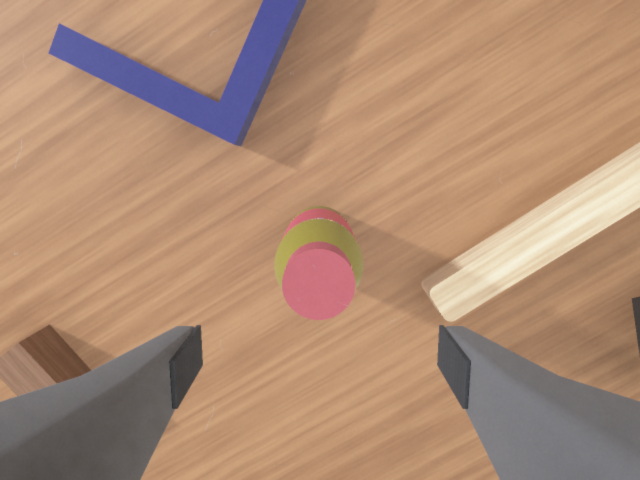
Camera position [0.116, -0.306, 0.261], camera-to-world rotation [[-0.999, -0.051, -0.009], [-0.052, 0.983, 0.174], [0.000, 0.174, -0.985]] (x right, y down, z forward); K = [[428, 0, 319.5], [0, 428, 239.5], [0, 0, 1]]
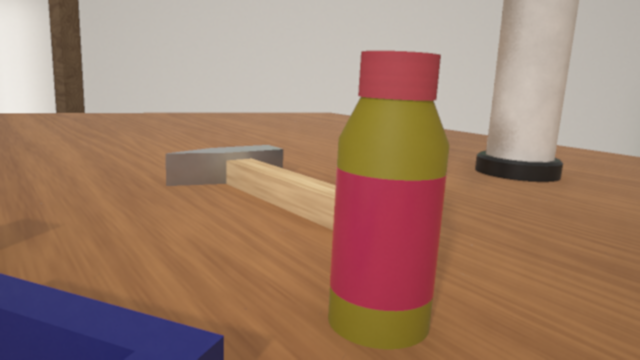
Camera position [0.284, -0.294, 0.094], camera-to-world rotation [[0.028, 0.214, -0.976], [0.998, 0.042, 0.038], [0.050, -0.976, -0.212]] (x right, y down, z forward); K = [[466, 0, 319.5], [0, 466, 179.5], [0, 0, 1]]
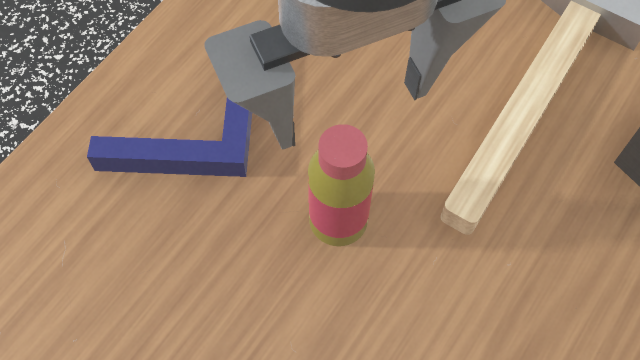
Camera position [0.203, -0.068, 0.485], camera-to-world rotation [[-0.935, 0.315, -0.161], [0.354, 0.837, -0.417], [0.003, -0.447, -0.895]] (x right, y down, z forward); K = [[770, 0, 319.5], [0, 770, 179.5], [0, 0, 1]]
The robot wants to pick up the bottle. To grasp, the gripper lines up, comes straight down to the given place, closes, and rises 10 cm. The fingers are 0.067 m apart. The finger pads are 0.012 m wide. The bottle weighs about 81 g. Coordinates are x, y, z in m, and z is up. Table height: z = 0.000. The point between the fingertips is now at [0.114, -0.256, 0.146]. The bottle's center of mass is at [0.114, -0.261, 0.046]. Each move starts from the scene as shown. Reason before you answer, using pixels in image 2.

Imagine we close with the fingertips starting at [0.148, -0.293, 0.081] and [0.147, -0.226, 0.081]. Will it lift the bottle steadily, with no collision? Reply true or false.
Open fingertips: [308, 122] and [532, 132]
Their height above the table: 0.081 m
Way in: clear.
Between the pads: nothing. They close 0.011 m to the side of it.
Answer: false

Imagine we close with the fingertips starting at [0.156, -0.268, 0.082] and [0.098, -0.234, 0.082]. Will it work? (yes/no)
Open fingertips: [400, 126] and [455, 115]
Their height above the table: 0.082 m
Way in: clear.
The fingers overlap it by 0.022 m from their tips.
They meet a corner or a slope.
That's too steep for friction to hold.
Answer: no

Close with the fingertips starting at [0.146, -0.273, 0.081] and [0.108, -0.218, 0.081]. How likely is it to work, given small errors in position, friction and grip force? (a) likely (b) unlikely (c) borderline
Open fingertips: [375, 124] and [506, 121]
Their height above the table: 0.081 m
Way in: clear.
The fingers overlap it by 0.022 m from their tips.
They only catch its edge, so the first finger pushes it aside.
Answer: b

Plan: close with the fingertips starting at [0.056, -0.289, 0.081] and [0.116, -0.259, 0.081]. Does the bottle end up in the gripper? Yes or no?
Open fingertips: [316, 105] and [403, 119]
Their height above the table: 0.081 m
Way in: a finger hits the bottle at [422, 55].
Answer: No
